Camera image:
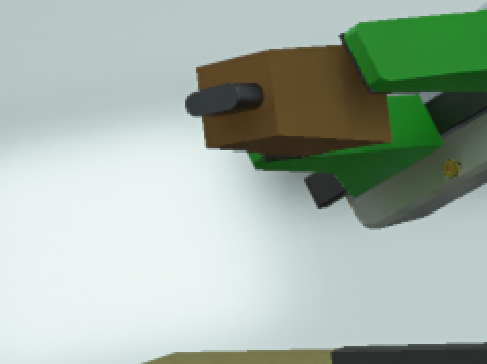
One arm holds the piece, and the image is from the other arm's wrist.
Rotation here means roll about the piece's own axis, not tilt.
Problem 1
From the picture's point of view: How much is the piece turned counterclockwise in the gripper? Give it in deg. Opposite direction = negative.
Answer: -20.7
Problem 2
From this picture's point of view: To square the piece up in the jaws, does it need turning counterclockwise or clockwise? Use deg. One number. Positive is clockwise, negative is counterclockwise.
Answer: -20.7
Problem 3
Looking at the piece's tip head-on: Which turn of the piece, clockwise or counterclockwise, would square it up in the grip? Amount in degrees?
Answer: 20.7° counterclockwise
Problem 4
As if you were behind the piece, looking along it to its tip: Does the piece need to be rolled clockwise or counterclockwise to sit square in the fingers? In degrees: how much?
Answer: 20.7° clockwise
